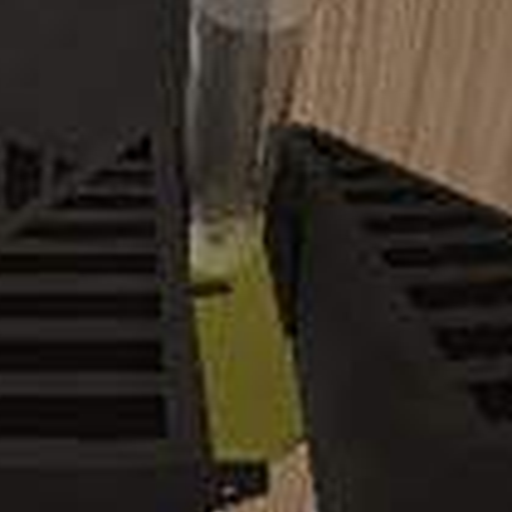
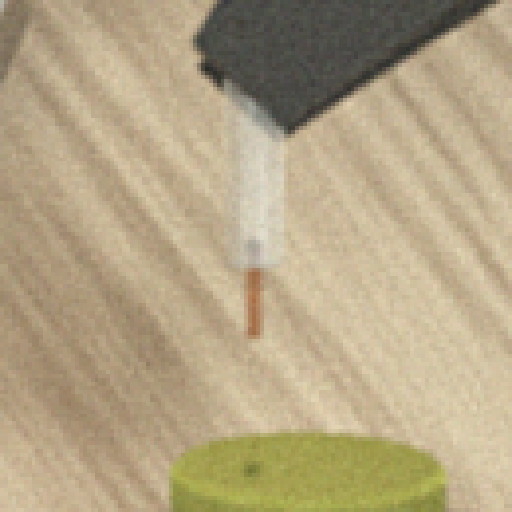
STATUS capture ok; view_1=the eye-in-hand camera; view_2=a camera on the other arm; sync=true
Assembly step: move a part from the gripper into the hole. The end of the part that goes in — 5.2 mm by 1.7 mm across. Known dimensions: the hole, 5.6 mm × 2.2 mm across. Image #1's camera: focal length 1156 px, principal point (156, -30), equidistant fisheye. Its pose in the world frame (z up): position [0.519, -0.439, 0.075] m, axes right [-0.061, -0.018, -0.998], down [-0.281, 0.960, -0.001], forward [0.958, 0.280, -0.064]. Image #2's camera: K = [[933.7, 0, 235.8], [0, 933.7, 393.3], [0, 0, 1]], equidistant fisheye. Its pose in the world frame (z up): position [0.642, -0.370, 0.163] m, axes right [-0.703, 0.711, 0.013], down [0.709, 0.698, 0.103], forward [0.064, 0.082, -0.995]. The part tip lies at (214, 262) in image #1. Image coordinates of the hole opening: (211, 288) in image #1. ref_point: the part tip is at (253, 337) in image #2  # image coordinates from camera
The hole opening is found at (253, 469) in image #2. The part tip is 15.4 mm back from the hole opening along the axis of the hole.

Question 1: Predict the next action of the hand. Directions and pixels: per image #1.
It's lined up and straight, so guide it straight in.
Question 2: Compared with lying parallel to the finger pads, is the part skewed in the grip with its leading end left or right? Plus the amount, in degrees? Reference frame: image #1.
Right, 1 degree
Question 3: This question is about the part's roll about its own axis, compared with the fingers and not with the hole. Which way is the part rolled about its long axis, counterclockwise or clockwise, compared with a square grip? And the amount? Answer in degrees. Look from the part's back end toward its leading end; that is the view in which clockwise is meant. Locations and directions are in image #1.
Can't tell exactly from this view: somewhere between 15 degrees clockwise and 16 degrees counterclockwise. I'd look again from closer, or from another side.
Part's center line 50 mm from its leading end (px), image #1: (237, 123)
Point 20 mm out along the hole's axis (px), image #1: (215, 253)
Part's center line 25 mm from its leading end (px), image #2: (255, 115)
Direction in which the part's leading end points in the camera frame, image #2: [-0.01, 0.99, 0.17]
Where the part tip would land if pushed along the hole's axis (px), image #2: (253, 469)
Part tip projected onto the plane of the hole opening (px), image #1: (211, 288)
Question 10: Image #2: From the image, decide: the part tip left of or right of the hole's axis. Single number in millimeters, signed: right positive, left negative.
0.0
